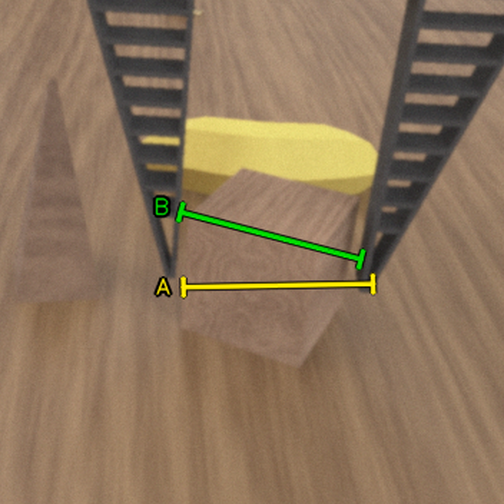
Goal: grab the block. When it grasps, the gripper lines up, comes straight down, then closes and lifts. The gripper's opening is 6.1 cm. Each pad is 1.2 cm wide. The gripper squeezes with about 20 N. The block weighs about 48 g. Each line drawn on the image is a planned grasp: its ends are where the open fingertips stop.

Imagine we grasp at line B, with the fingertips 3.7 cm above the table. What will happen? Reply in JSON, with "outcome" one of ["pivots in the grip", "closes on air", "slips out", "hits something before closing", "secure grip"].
{"outcome": "secure grip"}
